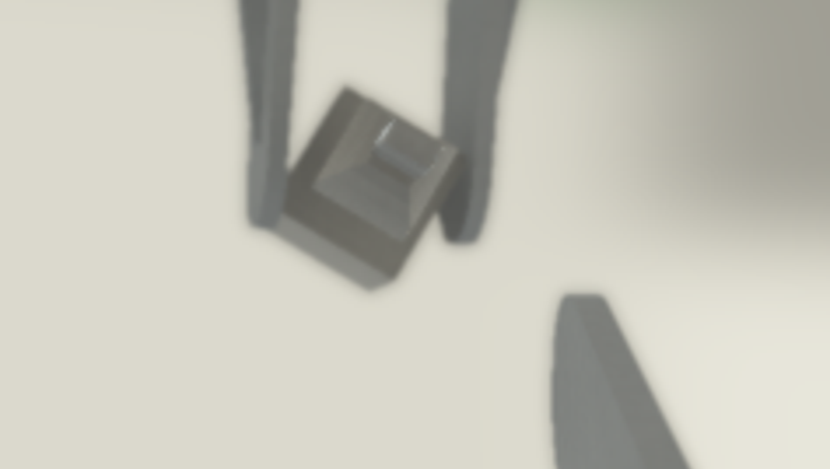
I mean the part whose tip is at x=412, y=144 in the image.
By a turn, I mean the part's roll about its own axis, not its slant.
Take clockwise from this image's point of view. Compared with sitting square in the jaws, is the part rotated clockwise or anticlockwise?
Clockwise
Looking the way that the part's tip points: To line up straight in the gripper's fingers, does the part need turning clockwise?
Yes
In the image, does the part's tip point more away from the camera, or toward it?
Toward
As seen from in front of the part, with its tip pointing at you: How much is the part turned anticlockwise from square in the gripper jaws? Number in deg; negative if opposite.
-27
